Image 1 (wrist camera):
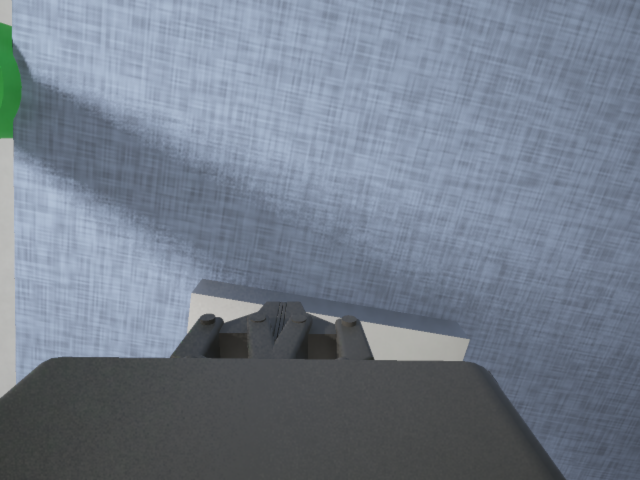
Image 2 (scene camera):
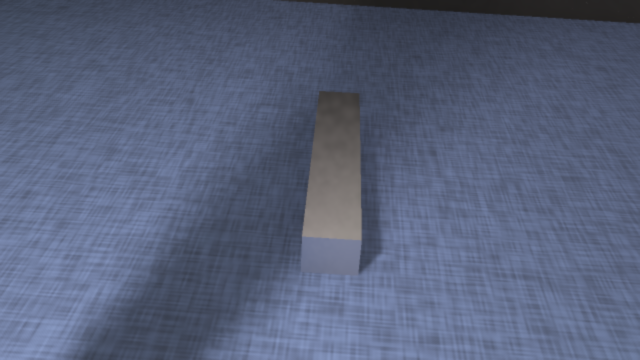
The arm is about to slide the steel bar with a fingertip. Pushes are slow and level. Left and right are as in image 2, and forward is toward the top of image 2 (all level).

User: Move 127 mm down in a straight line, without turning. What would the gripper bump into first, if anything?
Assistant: Nothing
